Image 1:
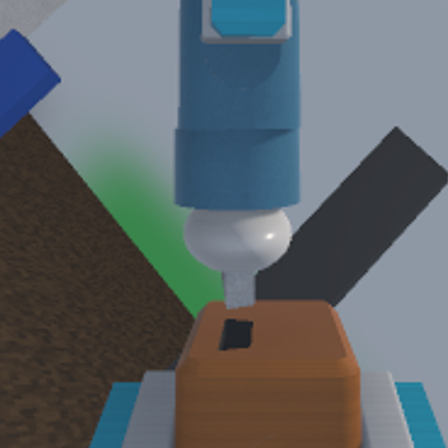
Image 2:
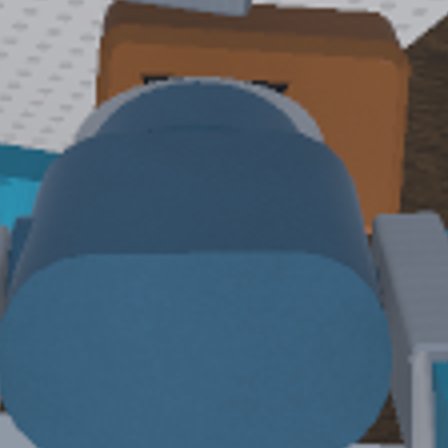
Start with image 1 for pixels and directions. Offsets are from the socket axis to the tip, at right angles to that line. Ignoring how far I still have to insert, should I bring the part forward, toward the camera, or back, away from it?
I should bring it back.

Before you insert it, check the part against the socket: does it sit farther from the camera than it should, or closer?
Closer

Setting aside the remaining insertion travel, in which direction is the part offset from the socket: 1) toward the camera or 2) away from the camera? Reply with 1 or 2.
1
